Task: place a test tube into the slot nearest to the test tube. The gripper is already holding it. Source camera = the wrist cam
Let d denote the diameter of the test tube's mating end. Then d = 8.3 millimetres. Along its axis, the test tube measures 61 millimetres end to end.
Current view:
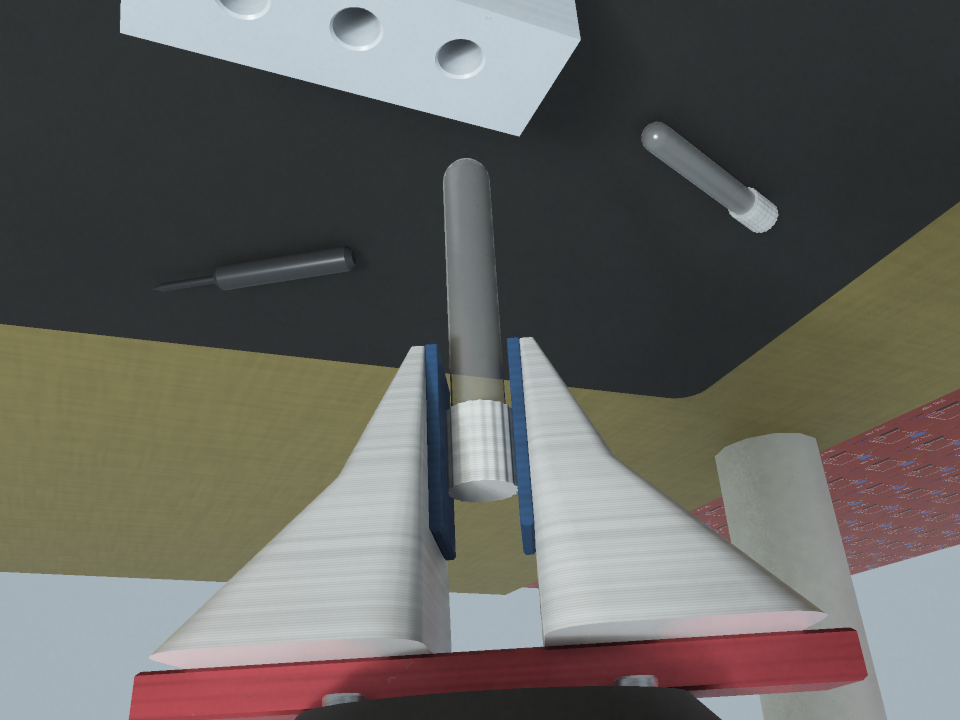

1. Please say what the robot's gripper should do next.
It's lined up and straight, so push it straight in.
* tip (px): [465, 164]
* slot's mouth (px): [460, 59]
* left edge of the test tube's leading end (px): [454, 165]
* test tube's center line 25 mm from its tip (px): [471, 281]
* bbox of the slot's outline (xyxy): [437, 41, 483, 76]
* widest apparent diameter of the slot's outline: 45 px
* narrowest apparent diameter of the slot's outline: 36 px
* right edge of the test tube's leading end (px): [476, 163]
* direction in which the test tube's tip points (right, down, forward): [-0.05, -0.89, 0.46]
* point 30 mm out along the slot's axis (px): [466, 181]
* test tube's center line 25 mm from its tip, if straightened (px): [471, 282]
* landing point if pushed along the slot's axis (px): [459, 60]
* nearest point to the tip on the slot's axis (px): [466, 163]
